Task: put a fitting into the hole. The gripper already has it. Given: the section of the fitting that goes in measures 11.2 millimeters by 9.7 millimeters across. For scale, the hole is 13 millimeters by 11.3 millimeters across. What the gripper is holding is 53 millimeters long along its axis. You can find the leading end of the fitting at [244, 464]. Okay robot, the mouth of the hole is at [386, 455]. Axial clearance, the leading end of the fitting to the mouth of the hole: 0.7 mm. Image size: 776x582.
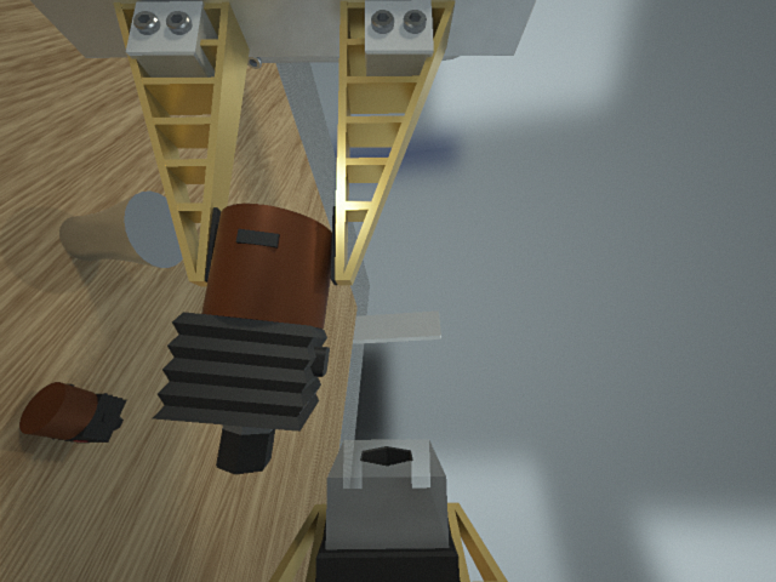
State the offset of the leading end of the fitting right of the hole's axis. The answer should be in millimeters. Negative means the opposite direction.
-31.4

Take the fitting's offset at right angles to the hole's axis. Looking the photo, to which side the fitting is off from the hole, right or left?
Left

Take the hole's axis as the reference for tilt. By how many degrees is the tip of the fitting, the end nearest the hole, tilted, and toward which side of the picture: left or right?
6° to the left

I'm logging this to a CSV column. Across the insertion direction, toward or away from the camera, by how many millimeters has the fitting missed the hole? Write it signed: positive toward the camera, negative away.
1.2

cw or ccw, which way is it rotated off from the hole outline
ccw
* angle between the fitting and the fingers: 8°
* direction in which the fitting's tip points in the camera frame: [-0.11, 0.98, -0.15]
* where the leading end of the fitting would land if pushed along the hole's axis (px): [244, 468]
